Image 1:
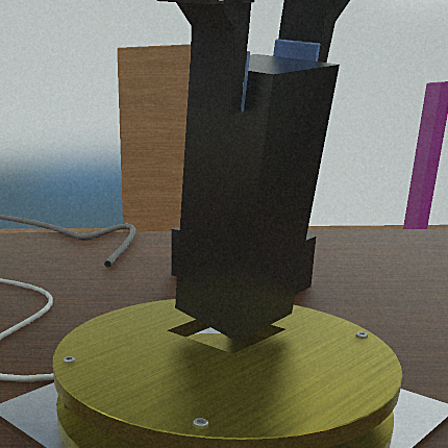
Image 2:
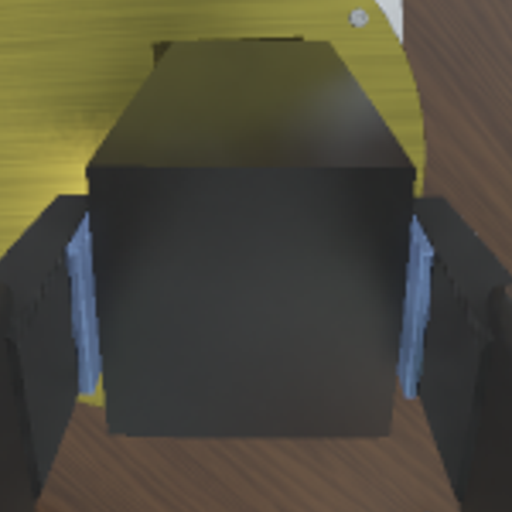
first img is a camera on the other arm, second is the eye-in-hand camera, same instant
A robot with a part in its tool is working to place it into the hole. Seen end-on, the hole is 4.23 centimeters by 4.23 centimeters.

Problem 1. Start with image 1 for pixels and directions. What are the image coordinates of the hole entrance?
(226, 329)
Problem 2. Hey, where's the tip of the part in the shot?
(233, 310)
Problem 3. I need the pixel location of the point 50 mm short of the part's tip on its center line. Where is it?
(245, 214)
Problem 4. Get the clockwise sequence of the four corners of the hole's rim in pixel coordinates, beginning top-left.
(166, 330), (220, 310), (286, 329), (233, 353)
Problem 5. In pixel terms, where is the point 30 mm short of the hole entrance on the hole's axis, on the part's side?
(228, 271)
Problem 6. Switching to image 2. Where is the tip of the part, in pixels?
(251, 116)
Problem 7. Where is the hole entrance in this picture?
(231, 114)
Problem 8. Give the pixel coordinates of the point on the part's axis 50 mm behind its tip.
(250, 173)
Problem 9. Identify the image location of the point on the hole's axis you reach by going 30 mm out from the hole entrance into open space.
(239, 123)
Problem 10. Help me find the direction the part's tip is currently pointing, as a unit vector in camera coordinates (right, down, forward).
[0.02, -0.30, 0.95]
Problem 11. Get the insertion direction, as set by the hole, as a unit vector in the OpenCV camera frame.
[-0.07, -0.15, 0.99]
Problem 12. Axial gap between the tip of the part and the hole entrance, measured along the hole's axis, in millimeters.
9 mm
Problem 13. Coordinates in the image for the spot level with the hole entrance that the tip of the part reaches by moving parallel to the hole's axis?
(248, 113)
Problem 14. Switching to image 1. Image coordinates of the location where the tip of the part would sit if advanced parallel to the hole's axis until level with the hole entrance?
(232, 327)
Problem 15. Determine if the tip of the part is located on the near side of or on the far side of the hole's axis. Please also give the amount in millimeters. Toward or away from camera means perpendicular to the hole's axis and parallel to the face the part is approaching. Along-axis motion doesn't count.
Far side, 4 mm
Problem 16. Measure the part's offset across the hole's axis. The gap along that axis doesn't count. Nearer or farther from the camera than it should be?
farther
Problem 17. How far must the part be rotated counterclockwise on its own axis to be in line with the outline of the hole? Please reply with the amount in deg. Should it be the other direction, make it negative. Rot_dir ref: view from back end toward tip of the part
2
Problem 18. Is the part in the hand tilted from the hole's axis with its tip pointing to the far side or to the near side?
Far side
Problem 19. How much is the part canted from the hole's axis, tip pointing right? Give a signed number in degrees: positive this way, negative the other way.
-4
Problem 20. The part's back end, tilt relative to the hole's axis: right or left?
Right
